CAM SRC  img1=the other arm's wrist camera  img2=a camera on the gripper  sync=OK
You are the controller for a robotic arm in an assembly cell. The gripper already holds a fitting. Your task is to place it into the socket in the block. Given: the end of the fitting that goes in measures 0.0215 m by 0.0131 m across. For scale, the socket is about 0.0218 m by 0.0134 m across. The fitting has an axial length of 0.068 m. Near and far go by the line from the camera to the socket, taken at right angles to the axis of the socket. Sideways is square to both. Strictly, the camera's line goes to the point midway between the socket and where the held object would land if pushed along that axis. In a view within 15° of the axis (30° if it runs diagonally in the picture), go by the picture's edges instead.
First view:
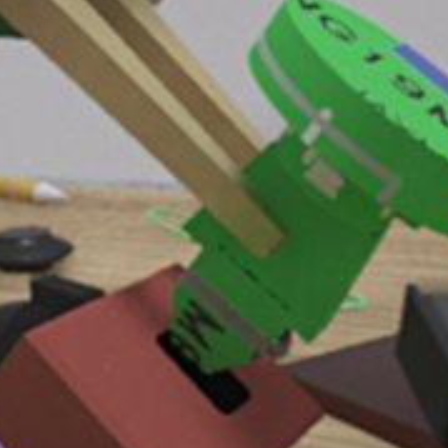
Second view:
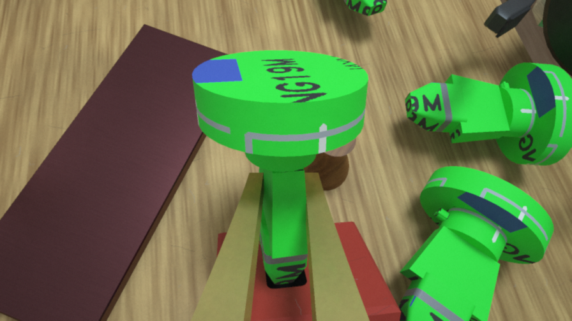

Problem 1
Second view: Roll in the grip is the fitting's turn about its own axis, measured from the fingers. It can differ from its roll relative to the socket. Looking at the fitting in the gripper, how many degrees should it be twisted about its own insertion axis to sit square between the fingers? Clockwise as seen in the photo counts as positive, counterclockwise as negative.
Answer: 11°

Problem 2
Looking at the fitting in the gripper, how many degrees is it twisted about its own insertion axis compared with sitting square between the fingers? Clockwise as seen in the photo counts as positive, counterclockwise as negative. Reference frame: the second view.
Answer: -11°

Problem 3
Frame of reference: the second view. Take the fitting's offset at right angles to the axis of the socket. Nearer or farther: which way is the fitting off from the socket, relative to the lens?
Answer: Nearer

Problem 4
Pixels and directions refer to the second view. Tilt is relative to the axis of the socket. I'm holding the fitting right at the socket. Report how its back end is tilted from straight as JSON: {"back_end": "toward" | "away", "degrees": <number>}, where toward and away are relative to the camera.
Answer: {"back_end": "toward", "degrees": 2}

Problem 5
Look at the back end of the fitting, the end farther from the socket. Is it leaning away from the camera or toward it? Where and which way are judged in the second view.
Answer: Toward it

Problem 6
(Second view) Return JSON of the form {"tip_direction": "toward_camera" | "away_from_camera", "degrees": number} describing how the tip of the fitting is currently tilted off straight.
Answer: {"tip_direction": "away_from_camera", "degrees": 2}

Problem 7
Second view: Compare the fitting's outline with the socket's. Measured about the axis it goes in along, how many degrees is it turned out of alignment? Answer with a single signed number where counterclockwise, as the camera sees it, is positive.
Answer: +3 degrees

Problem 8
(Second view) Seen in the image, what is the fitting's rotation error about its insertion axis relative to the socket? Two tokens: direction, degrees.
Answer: anticlockwise 3

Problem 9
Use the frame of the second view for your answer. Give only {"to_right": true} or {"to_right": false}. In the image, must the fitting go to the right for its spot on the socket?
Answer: {"to_right": true}

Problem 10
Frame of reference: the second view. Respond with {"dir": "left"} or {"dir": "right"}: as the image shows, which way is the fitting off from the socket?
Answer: {"dir": "left"}

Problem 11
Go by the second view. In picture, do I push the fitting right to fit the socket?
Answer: Yes
